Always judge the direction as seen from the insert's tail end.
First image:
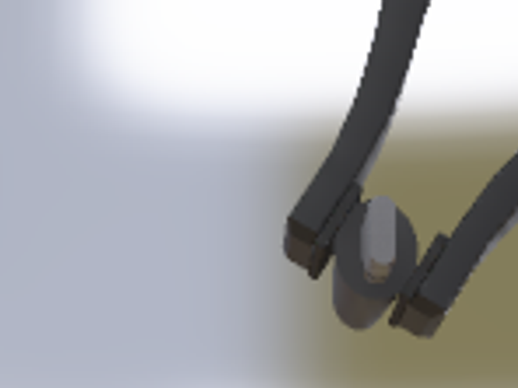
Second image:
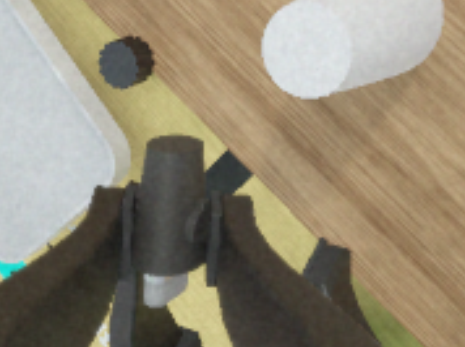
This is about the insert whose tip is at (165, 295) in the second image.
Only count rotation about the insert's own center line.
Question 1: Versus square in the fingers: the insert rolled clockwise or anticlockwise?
clockwise
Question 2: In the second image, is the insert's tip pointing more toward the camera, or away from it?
away
